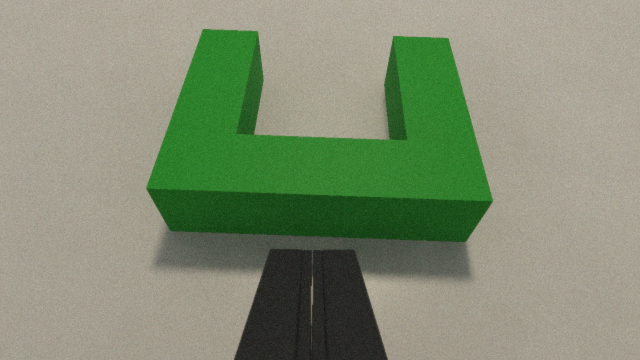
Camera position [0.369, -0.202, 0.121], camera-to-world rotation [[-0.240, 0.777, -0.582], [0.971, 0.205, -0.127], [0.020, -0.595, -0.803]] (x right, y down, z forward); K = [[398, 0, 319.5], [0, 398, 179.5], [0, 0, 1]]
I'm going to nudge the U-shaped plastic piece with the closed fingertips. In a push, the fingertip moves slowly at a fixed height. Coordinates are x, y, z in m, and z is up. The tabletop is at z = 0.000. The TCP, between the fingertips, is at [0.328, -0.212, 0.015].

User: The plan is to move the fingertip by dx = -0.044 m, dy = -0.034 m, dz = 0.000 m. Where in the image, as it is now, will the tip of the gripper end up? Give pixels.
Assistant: [249, 146]

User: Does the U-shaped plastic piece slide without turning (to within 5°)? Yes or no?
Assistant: No

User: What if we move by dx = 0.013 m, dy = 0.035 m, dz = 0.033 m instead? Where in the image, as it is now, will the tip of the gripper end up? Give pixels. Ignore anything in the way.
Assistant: [481, 332]

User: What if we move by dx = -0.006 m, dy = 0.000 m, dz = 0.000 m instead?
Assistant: [317, 267]

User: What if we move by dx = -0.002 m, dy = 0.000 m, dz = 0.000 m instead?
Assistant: [314, 279]
